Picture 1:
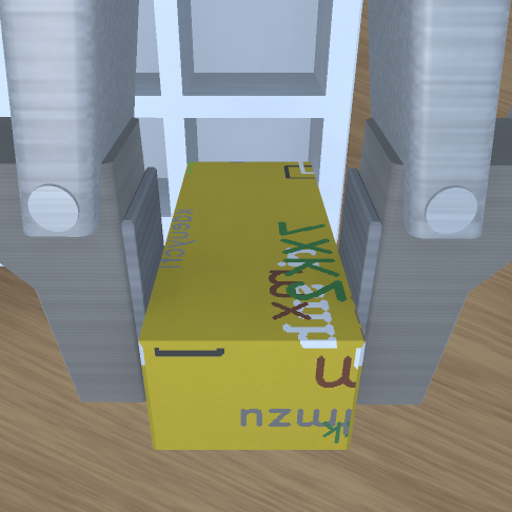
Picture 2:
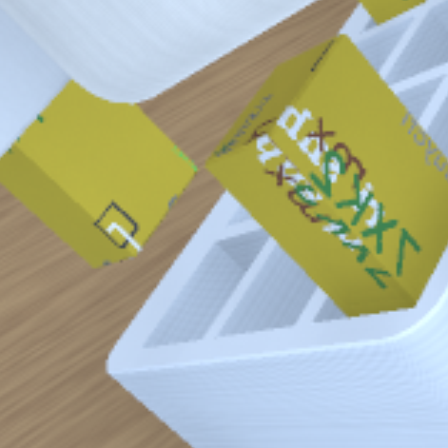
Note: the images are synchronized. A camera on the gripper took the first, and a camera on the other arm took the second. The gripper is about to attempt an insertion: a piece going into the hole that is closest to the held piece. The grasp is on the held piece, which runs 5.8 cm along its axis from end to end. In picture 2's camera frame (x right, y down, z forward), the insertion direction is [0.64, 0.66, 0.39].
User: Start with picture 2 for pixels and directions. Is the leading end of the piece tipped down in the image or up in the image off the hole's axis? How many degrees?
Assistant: up, 0.5°
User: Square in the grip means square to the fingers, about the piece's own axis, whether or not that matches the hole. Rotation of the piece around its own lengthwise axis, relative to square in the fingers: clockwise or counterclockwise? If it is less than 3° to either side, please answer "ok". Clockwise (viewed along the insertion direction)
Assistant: ok
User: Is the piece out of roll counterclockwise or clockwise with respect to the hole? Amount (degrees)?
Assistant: 0.0°
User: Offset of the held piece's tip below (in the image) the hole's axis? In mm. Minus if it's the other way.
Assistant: -1
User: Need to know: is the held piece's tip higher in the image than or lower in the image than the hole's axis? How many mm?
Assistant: higher, 1 mm
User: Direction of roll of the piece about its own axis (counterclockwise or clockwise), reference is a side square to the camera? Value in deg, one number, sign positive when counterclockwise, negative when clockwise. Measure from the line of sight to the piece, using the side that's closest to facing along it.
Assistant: +28.3
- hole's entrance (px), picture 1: (253, 170)
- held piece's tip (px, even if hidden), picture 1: (249, 200)
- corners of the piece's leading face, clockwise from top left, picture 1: (191, 163), (307, 163), (302, 234), (195, 234)
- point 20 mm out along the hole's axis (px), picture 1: (253, 204)
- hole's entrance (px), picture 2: (209, 286)
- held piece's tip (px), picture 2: (147, 220)
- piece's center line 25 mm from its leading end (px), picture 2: (52, 128)
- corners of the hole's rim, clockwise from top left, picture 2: (215, 241), (278, 223), (202, 339), (140, 348)
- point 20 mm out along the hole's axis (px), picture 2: (140, 218)
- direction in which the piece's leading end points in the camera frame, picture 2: [0.64, 0.66, 0.39]
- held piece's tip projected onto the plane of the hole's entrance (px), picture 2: (211, 283)
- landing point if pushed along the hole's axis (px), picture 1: (249, 169)
